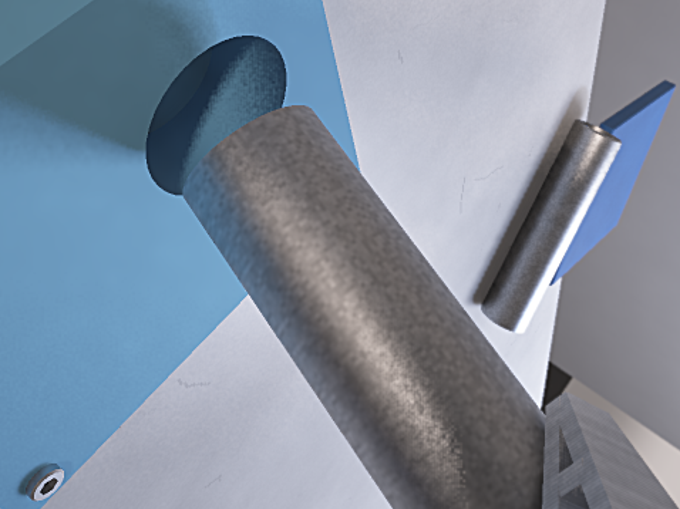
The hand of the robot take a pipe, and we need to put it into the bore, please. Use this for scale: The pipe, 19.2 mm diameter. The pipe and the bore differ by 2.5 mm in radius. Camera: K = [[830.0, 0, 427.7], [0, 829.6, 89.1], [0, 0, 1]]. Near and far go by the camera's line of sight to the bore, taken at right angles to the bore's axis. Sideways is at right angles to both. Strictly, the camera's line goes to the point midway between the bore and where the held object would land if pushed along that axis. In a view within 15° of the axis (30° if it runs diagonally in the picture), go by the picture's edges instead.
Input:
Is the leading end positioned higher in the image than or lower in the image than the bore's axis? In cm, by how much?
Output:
lower, 0.19 cm

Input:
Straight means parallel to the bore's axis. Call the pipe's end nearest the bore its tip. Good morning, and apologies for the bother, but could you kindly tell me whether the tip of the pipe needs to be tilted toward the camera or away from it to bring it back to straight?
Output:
Away

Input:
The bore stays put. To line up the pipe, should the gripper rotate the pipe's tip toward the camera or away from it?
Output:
Rotate the tip 12° away from the camera.

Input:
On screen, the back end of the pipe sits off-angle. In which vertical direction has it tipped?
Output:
Down

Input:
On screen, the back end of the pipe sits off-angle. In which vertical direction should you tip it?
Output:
Up

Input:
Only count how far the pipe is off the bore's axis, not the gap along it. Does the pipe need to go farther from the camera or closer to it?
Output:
Farther from the camera, by 3.2 mm.

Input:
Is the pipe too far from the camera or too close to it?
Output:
Too close to the camera, by 3.2 mm.

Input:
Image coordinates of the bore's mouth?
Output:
(221, 117)

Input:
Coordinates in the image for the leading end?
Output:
(251, 155)

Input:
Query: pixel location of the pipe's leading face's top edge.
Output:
(311, 109)

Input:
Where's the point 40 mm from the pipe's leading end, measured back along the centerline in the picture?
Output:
(445, 427)

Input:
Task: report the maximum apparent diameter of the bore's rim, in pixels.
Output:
182 px

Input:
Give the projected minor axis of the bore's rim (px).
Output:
110 px

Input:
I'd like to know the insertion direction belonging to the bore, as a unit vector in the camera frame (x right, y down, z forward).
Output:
[-0.78, -0.44, 0.44]

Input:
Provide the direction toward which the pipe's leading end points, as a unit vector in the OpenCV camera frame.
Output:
[-0.61, -0.74, 0.29]

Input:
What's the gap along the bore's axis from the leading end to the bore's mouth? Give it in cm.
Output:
0.96 cm

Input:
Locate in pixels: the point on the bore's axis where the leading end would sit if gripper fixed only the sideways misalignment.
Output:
(271, 151)

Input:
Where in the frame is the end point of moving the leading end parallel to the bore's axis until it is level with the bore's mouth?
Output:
(200, 120)
